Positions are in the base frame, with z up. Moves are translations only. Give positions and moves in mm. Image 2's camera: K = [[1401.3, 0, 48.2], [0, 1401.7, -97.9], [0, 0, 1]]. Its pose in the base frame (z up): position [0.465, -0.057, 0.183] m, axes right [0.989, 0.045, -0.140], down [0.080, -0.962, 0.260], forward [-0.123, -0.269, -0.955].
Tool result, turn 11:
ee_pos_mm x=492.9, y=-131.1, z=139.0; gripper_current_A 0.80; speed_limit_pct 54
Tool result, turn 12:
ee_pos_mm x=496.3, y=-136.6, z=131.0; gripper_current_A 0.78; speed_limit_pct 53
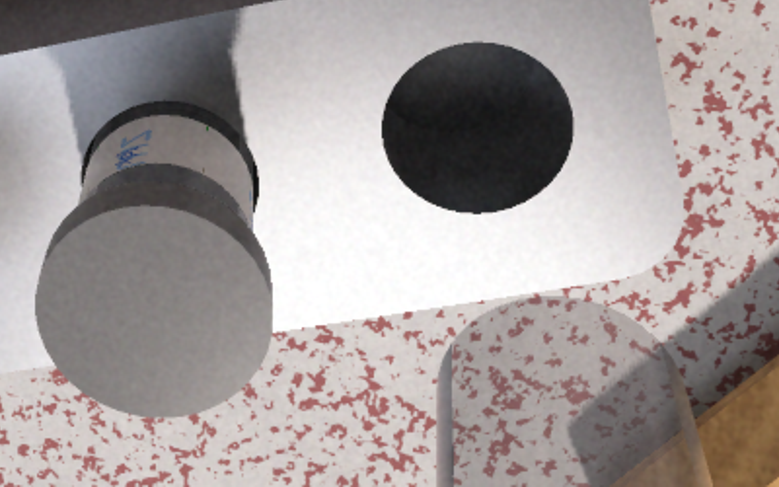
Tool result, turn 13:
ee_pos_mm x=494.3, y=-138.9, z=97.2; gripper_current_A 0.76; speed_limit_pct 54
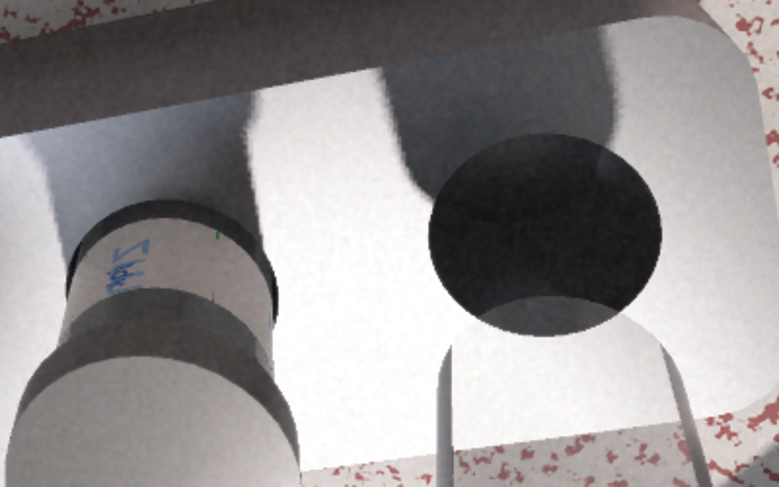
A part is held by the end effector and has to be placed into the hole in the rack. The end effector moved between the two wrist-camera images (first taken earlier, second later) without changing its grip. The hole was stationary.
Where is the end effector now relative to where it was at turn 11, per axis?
x=1.4, y=-7.8, z=-41.8
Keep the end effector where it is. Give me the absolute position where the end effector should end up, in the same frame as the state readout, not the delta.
x=494.3, y=-138.9, z=97.2
